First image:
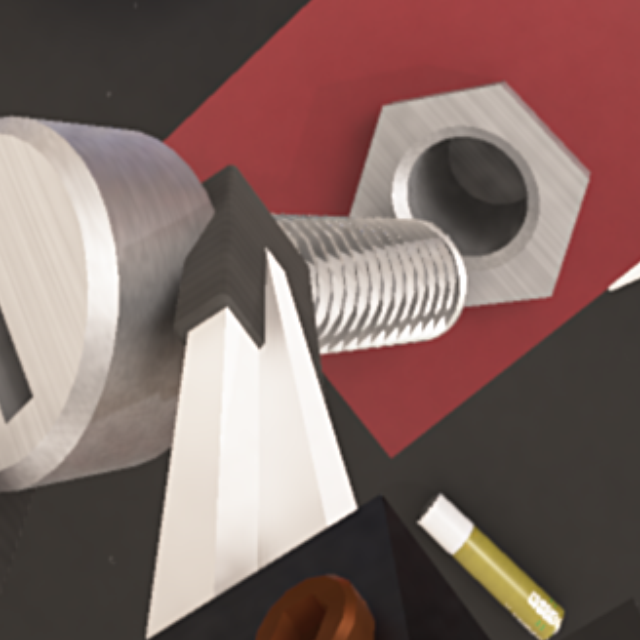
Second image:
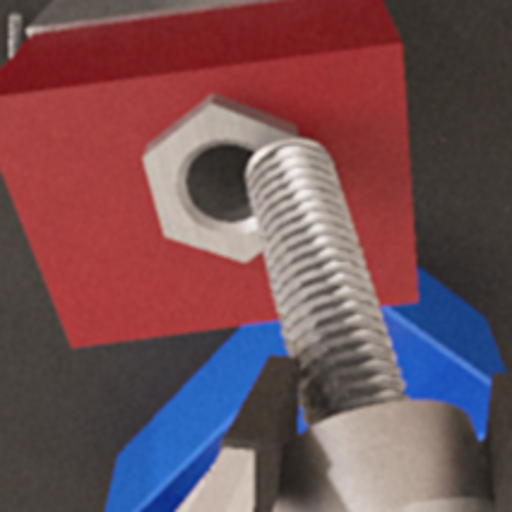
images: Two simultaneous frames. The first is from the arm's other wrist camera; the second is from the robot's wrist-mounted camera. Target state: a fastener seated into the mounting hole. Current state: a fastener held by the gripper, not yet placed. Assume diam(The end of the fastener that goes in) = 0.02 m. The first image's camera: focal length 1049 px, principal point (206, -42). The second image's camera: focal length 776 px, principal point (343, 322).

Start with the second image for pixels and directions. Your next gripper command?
Swing the fastener's rear end 12 deg left and 20 deg closer to the camera, pivoting on its leading end. Shift the fastener 13.2 mm left and 7.6 mm farther from the camera. Then guide it straight in.
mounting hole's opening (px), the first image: (464, 198)
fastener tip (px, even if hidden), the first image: (416, 279)
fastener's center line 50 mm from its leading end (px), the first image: (223, 286)
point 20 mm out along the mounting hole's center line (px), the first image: (446, 222)
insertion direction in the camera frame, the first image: [0.37, 0.03, 0.93]
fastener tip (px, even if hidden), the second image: (288, 168)
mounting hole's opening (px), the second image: (229, 188)
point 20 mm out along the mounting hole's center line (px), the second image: (224, 230)
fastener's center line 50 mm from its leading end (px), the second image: (340, 354)
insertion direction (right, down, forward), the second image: [-0.07, -0.58, 0.81]
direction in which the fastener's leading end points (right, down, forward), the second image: [-0.24, -0.81, 0.53]
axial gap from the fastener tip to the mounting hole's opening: 3.9 mm
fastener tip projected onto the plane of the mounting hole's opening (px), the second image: (288, 161)
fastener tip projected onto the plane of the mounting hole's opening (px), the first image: (420, 273)
